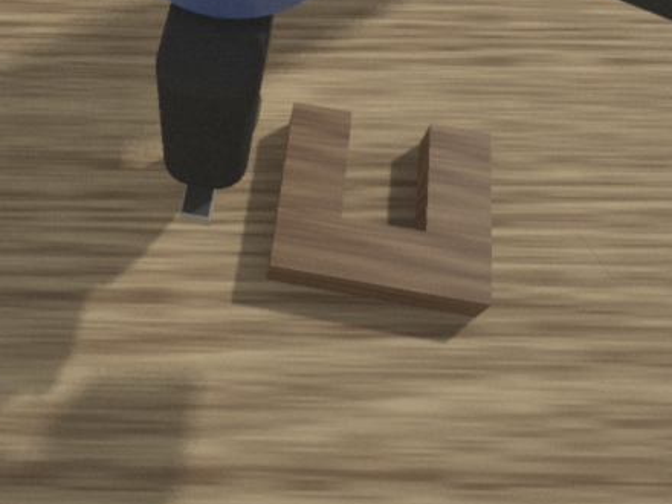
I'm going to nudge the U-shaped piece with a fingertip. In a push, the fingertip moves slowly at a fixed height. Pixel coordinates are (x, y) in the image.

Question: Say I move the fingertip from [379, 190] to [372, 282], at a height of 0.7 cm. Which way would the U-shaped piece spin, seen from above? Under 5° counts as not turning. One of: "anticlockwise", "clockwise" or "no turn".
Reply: no turn
